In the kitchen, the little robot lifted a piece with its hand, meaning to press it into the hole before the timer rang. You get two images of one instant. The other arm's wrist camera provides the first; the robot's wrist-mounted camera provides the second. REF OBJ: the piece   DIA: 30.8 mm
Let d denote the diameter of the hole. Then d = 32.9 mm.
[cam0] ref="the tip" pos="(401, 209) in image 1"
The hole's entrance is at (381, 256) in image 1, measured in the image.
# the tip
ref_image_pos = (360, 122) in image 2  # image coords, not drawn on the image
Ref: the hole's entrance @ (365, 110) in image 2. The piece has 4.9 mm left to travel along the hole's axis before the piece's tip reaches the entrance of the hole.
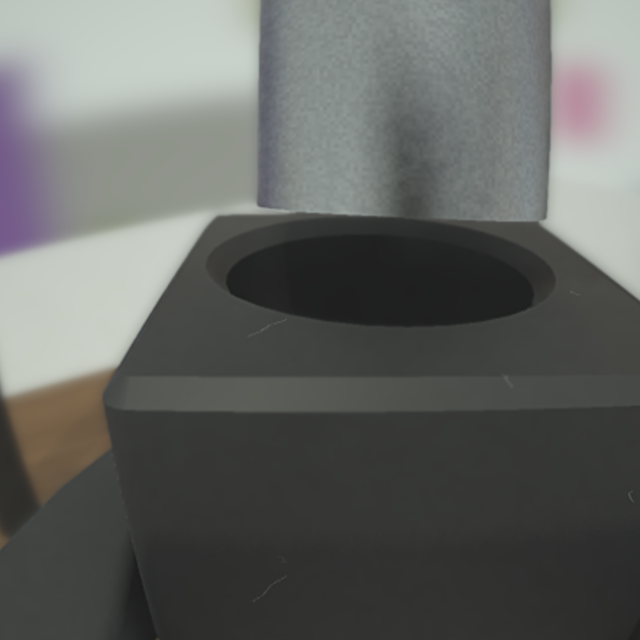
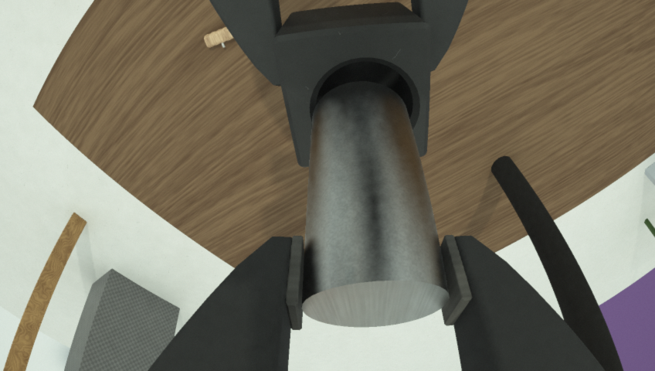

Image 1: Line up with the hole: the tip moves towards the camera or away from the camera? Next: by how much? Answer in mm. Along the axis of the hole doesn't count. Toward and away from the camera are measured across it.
1.8 mm towards

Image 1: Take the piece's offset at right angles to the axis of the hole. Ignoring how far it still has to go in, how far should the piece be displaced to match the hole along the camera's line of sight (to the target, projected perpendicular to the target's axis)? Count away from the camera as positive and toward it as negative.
-1.8 mm

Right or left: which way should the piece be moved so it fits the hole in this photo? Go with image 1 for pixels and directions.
left

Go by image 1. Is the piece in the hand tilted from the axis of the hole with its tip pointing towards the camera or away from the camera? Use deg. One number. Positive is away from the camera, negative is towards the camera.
-10

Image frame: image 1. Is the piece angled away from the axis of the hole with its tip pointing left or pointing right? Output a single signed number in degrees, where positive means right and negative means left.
0

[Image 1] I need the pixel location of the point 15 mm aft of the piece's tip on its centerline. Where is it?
(405, 70)

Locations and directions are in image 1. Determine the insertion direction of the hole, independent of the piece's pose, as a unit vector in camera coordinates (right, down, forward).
[0.00, 0.90, 0.43]

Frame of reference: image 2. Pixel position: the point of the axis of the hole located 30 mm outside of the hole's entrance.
(375, 164)

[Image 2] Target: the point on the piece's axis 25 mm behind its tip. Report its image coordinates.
(366, 181)

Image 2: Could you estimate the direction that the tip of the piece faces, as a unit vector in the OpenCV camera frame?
[0.01, -0.77, 0.64]

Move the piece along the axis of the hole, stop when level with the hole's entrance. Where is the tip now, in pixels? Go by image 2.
(359, 114)

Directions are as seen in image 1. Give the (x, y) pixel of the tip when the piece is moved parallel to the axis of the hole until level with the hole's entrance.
(399, 252)
